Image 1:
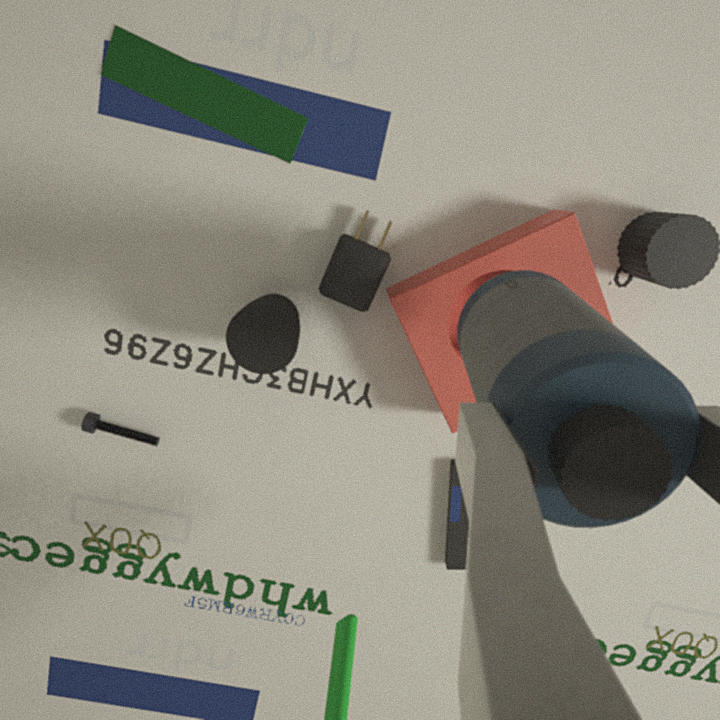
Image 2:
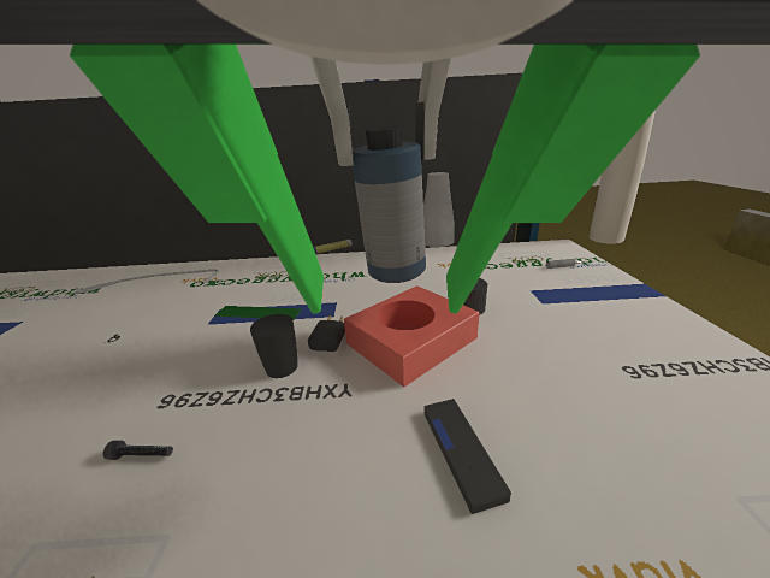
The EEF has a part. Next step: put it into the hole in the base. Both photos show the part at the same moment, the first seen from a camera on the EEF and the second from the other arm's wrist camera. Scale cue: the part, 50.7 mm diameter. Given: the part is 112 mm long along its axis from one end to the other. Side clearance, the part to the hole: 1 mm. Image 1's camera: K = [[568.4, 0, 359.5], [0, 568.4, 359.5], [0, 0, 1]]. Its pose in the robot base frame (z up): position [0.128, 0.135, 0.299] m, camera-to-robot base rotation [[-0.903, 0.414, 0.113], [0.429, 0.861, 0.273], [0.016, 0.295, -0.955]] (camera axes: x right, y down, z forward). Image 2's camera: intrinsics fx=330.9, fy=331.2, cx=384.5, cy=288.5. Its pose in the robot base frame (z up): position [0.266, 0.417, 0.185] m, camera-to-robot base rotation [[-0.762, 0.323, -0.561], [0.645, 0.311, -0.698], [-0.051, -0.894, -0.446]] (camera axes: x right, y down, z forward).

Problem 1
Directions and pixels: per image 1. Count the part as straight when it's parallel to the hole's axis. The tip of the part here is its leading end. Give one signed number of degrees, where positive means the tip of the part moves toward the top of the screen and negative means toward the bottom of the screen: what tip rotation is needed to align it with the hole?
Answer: -3
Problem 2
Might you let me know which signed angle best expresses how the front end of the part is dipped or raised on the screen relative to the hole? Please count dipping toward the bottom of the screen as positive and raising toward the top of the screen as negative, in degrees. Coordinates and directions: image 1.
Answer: -3°
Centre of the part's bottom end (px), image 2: (397, 269)
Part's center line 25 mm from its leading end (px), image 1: (531, 349)
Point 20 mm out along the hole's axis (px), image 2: (405, 294)
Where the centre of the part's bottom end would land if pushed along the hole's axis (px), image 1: (493, 308)
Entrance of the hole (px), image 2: (405, 314)
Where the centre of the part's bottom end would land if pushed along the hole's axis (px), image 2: (398, 311)
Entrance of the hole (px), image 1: (501, 323)
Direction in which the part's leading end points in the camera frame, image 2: [0.10, 0.85, 0.51]
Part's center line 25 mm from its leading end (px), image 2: (394, 243)
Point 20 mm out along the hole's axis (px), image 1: (512, 333)
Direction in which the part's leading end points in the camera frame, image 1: [0.06, -0.35, 0.93]
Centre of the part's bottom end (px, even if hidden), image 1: (517, 329)
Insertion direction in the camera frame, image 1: [-0.02, -0.30, 0.96]
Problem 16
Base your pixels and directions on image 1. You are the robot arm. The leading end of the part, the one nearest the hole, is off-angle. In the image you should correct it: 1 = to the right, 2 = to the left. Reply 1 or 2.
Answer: 2
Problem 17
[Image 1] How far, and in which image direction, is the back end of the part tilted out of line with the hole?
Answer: 4° to the left
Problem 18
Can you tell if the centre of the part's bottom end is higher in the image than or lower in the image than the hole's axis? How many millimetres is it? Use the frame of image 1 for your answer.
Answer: Higher, 7.7 mm
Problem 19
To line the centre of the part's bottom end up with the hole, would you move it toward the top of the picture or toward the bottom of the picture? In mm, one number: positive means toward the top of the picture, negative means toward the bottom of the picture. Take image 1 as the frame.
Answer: -7.7
